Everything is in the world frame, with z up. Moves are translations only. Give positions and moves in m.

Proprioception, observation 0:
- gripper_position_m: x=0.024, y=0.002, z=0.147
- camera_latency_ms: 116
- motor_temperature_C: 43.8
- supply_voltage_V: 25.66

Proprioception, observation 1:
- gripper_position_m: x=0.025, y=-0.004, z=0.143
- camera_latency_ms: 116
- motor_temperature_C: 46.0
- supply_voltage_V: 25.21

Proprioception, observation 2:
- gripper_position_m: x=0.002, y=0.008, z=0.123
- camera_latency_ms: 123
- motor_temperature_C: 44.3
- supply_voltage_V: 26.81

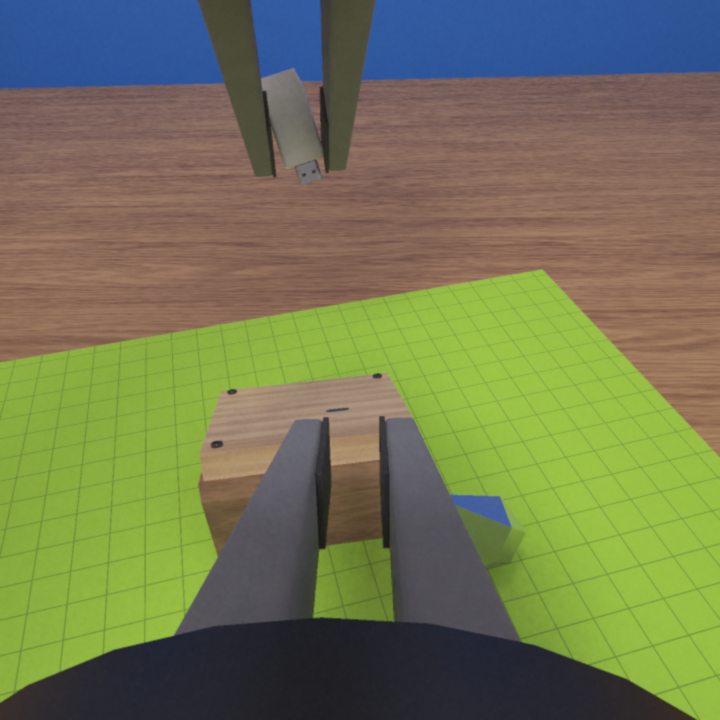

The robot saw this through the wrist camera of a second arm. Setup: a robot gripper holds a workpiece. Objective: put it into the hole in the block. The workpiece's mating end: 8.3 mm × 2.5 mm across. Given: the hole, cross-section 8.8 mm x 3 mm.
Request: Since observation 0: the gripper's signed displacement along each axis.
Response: x=-0.022, y=0.006, z=-0.024
